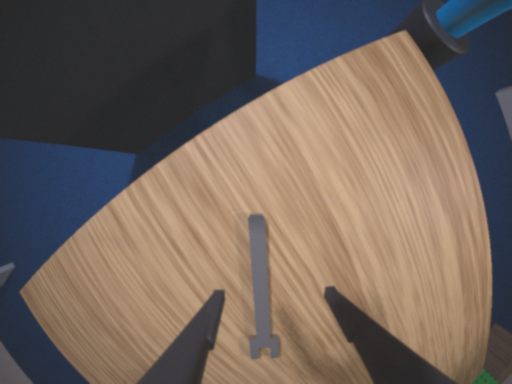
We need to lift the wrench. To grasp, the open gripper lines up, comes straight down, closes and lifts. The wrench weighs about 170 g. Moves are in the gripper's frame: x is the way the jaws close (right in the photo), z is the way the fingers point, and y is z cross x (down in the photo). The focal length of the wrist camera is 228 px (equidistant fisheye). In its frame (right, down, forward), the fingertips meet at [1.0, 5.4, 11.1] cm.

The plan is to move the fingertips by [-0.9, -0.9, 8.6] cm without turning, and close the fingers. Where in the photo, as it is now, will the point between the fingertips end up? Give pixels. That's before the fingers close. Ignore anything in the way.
[257, 235]

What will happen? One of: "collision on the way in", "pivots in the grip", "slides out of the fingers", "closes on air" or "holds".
holds

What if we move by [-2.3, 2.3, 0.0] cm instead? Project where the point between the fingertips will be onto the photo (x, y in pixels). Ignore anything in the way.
[233, 327]
